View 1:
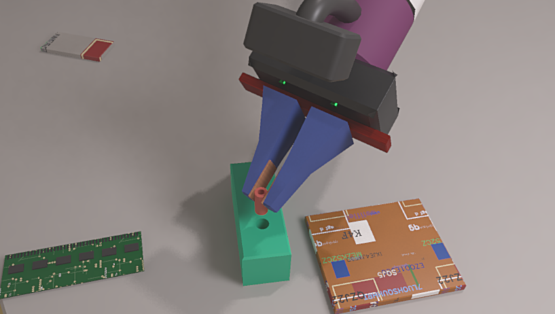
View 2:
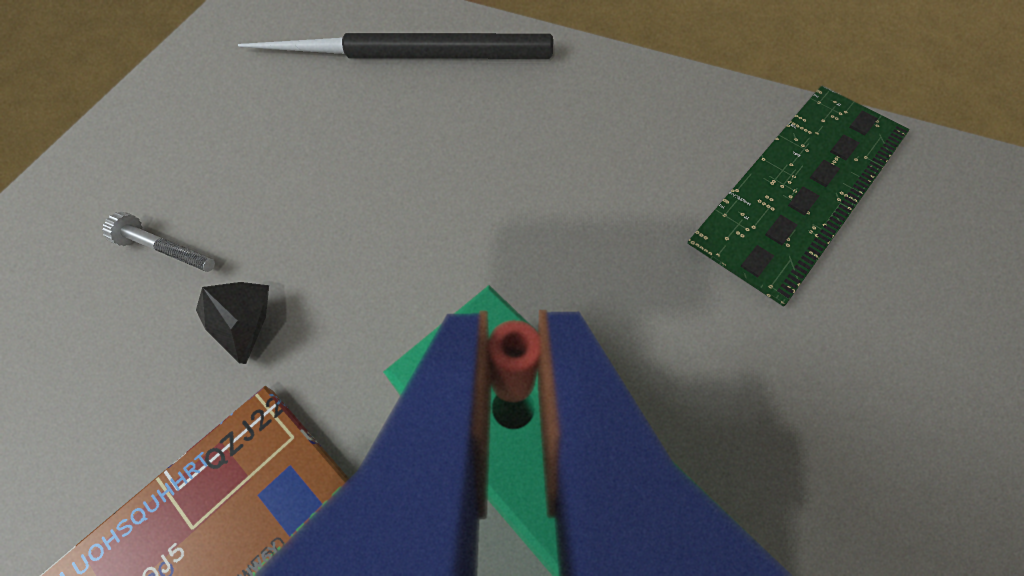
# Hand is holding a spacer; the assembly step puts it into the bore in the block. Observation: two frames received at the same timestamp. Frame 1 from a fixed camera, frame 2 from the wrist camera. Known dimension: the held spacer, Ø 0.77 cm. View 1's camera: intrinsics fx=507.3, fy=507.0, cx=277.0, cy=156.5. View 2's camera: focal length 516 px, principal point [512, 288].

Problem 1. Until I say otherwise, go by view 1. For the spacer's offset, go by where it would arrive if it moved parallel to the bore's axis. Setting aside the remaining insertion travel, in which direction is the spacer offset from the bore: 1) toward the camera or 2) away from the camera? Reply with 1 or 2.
1

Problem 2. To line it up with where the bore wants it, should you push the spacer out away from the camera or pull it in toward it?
Push out

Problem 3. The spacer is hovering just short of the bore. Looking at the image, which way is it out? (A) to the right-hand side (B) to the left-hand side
B

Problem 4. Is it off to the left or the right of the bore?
left

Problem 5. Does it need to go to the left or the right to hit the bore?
right
